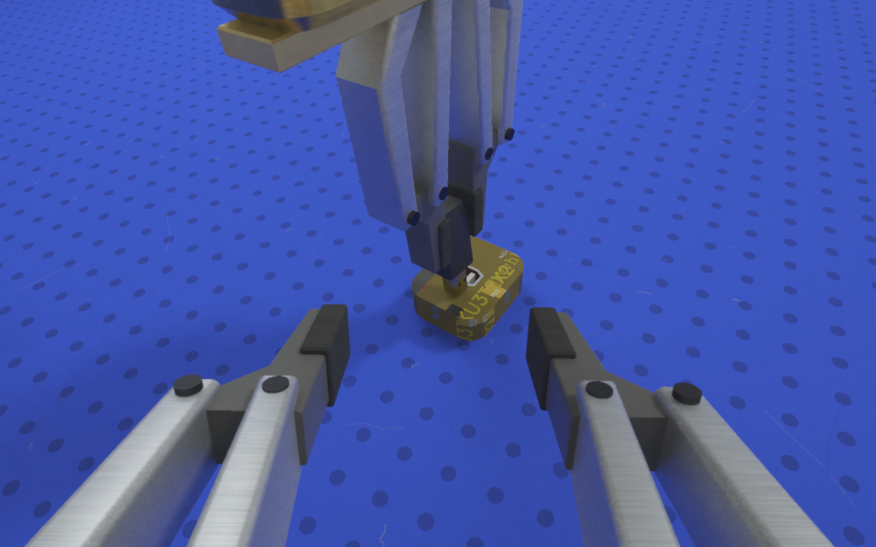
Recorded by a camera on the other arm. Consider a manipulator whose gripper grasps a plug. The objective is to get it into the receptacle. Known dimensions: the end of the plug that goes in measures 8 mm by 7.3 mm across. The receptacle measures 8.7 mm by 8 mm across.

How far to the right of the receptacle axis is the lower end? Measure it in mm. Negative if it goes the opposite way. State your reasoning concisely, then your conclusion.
Lower end at (457,288), receptacle at (469,276)
Gap along the axis ≈ 0.6 mm
Pushed straight in, it lands at (457,289)
Its miss has a component of 12.2 px to the left
Scale that way ≈ 2.33 px/mm
Offset = 12.2 / 2.33 = 5.2 mm
So: -5.2
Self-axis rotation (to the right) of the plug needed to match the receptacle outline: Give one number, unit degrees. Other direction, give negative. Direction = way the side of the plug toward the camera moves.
6
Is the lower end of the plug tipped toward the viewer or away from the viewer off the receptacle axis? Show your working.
If it were straight, the plug would be seen about 43° from end-on
It's seen about 47° from end-on
Its rear end leans 47 - 43 = 4° away from the viewer, so its lower end points toward the viewer
So: Toward
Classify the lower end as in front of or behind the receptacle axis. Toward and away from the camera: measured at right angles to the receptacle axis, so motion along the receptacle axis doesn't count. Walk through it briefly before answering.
Lower end at (457,288), receptacle at (469,276)
Gap along the axis ≈ 0.6 mm
Pushed straight in, it lands at (457,289)
Its miss has a component of 13.1 px toward the viewer
Scale that way ≈ 1.69 px/mm
Offset = 13.1 / 1.69 = 7.8 mm
So: In front
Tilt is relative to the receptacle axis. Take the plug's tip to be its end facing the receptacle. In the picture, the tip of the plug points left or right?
right
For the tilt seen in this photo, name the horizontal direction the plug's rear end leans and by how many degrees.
Left, 6°
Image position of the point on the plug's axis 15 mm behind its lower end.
(452,261)
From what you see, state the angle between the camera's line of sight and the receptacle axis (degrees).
44°
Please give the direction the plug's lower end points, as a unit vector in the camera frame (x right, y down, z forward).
[0.14, 0.74, 0.65]
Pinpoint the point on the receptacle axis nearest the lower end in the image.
(469,275)
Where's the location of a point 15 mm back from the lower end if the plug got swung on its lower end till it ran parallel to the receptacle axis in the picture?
(456,263)
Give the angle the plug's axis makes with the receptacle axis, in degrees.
7°
